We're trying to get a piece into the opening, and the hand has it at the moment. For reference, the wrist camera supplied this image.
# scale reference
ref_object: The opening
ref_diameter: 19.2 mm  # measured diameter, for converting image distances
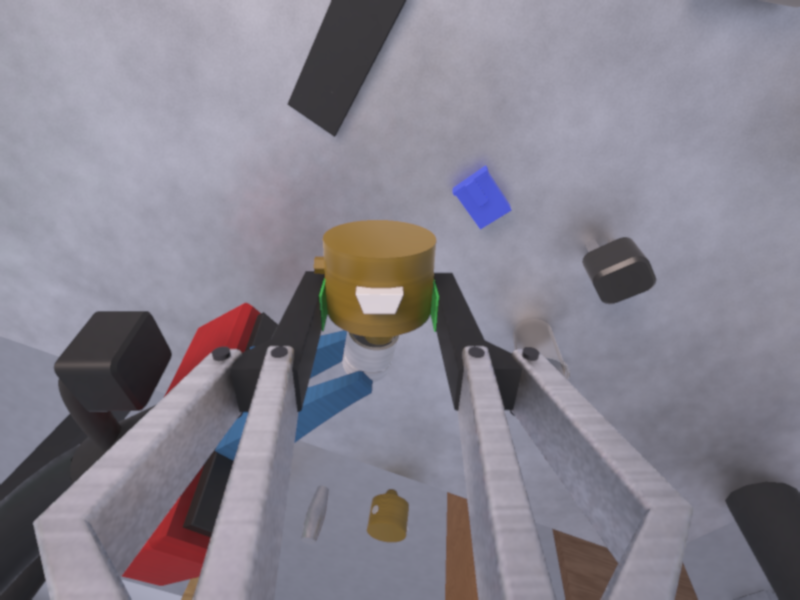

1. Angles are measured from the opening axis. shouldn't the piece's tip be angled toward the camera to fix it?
no

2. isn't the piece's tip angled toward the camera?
yes

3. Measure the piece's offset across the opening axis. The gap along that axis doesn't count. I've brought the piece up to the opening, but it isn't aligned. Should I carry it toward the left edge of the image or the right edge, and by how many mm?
The left edge, 2.8 mm

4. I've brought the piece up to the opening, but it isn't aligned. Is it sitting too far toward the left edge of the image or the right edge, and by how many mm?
The right edge, 2.8 mm

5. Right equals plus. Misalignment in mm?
2.8 mm

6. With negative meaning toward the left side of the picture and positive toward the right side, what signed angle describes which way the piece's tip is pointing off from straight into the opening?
+10.7°

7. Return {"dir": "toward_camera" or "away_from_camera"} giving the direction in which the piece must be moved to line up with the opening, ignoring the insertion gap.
{"dir": "away_from_camera"}
